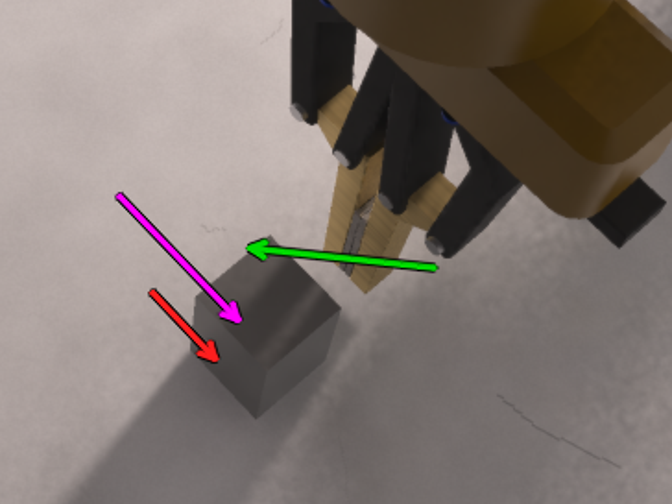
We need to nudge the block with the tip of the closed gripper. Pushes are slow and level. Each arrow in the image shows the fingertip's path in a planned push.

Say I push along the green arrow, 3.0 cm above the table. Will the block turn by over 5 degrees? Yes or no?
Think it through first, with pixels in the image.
The push goes from (434, 267) to (250, 248).
In the image, it goes mostly left.
The center of mass is at (262, 329). Projected to the push's height, it's at (265, 314).
The push's line passes above the center of mass.
Pushing left, above the center of mass, turns it counterclockwise.
Answer: Yes
